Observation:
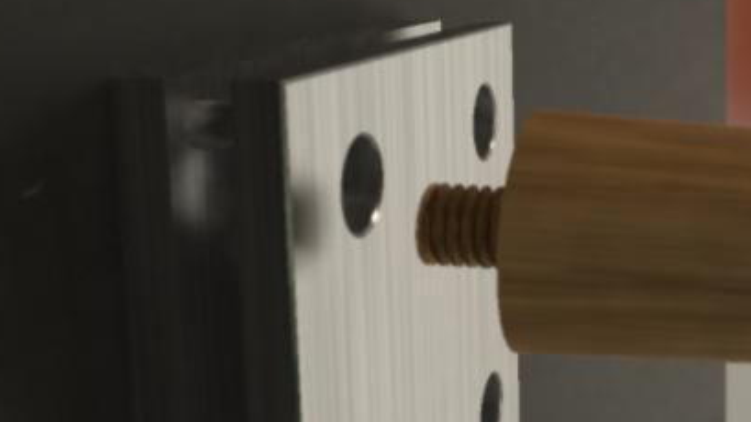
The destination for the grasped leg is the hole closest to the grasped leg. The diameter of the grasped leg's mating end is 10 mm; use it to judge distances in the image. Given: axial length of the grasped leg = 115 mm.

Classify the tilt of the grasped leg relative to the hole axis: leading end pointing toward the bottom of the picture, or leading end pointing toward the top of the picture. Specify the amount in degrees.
Up, 2°
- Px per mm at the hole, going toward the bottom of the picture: 8.7
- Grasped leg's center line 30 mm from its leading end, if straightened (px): (686, 229)

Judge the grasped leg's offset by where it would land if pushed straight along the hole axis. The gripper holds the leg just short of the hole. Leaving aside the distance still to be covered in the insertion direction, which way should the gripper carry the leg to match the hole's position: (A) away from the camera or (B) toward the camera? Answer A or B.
B

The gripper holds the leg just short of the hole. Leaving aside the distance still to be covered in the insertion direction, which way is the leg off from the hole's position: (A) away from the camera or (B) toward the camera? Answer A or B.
A

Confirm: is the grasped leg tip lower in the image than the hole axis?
Yes

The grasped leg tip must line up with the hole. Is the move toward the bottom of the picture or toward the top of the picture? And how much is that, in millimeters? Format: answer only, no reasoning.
Up, 4.2 mm
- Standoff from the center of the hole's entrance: 7.2 mm
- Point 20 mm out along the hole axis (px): (536, 189)
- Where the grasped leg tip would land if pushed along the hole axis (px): (366, 221)
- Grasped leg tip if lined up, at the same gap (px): (425, 186)
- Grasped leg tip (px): (428, 223)
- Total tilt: 3°
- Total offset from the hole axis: 4.6 mm
